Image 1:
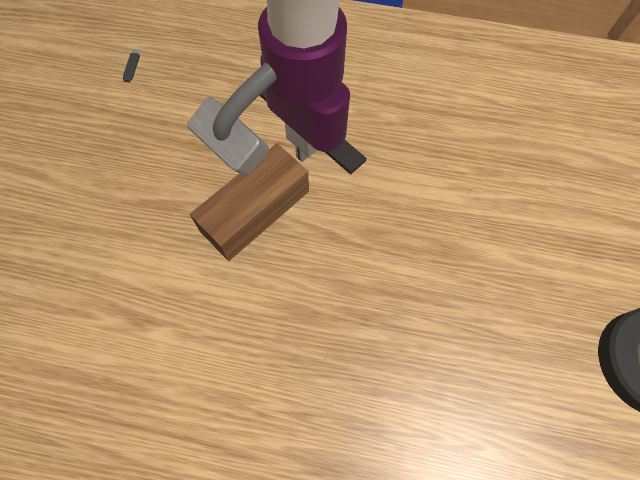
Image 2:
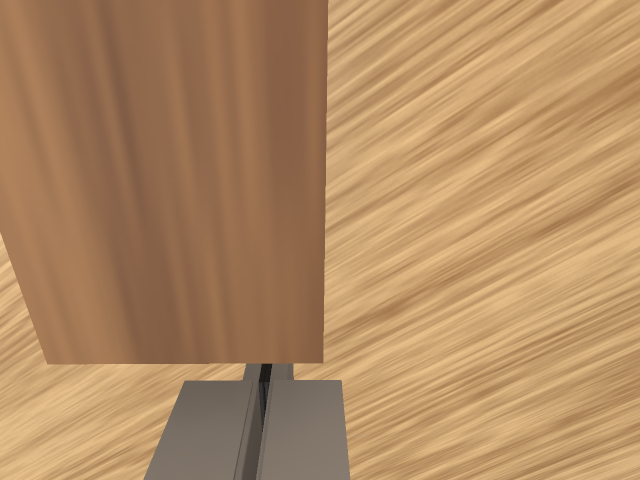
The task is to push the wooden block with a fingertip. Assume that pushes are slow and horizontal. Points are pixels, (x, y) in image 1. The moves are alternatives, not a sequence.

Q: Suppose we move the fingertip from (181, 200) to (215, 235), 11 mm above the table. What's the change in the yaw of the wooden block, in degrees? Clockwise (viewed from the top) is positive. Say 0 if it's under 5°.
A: -27

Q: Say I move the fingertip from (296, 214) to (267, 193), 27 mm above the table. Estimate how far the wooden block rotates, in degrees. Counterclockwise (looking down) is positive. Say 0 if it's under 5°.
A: 10

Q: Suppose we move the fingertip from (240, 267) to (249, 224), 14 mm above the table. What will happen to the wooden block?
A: It slides, and turns clockwise by about 15° (seen from above).

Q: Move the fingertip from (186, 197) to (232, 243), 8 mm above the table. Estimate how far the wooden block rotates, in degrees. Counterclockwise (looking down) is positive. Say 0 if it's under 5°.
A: 41

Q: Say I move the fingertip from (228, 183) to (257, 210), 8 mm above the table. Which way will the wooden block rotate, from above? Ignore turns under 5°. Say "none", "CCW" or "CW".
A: none

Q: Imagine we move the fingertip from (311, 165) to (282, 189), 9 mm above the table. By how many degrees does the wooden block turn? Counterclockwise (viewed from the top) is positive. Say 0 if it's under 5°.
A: 0

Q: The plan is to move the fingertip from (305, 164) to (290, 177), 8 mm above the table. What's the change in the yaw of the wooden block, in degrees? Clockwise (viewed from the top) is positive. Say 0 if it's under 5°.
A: 0

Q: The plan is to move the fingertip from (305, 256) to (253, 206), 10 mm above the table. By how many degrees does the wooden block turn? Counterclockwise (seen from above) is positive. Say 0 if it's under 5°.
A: 0

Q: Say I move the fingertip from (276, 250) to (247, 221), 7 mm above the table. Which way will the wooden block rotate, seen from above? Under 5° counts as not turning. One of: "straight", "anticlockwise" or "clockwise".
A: clockwise

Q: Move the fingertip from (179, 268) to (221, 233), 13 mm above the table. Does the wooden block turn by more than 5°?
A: No

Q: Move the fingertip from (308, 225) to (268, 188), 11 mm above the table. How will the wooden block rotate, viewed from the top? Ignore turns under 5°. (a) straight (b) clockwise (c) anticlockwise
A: c

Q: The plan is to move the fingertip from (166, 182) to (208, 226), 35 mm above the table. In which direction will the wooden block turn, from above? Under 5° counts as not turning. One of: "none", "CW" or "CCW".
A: CCW
